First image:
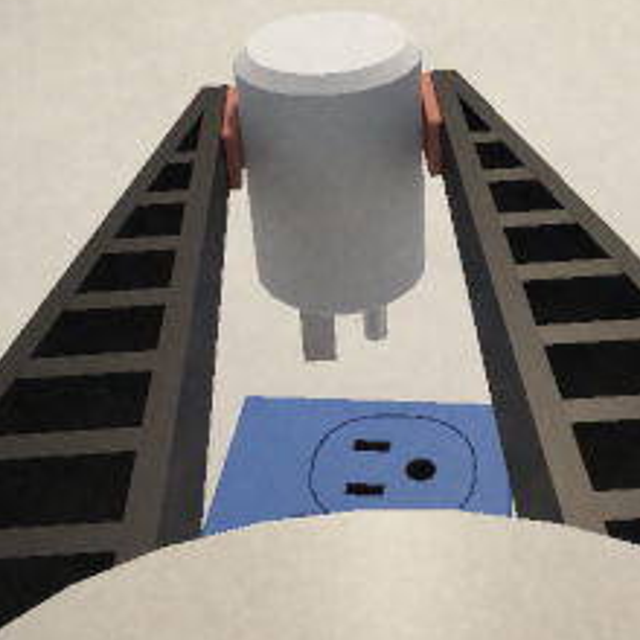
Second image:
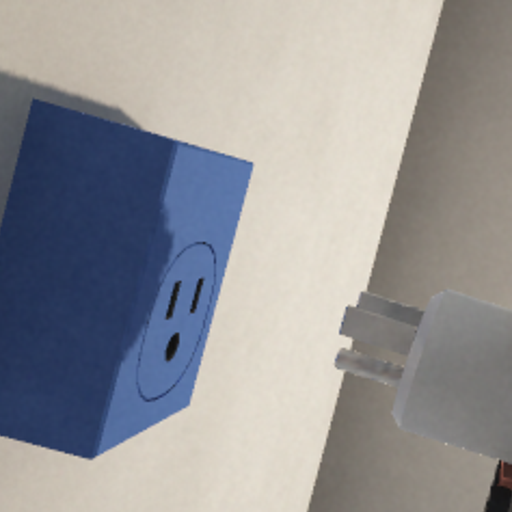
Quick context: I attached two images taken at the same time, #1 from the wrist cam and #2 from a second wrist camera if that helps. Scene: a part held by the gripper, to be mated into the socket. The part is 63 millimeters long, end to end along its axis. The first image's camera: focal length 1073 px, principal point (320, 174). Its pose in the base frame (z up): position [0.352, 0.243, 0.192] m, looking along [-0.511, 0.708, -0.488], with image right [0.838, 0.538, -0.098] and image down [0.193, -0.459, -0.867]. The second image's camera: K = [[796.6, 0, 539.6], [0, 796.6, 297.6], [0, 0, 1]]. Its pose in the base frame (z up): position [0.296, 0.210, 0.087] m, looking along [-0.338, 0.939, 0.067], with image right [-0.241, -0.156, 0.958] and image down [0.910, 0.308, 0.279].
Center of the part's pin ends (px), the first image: (345, 337)
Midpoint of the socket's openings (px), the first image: (392, 468)
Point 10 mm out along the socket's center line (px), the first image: (389, 432)
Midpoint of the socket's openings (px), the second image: (179, 320)
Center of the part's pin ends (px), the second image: (344, 332)
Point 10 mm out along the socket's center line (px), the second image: (225, 333)
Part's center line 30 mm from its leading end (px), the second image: (476, 375)
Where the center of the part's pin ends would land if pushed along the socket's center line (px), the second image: (189, 288)
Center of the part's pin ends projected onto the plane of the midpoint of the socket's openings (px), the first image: (359, 464)

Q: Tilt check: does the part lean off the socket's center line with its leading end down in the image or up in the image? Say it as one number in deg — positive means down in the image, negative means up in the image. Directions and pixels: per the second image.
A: -2

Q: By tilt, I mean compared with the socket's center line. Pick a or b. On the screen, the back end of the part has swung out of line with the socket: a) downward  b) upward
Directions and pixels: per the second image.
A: a

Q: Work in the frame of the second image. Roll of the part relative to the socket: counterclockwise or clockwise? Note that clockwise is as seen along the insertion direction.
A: Counterclockwise

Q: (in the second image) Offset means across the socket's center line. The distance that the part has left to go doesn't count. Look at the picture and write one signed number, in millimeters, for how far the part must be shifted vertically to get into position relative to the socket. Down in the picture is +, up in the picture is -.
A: +7 mm

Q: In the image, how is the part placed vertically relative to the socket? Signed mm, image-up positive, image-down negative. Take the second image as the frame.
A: +7 mm
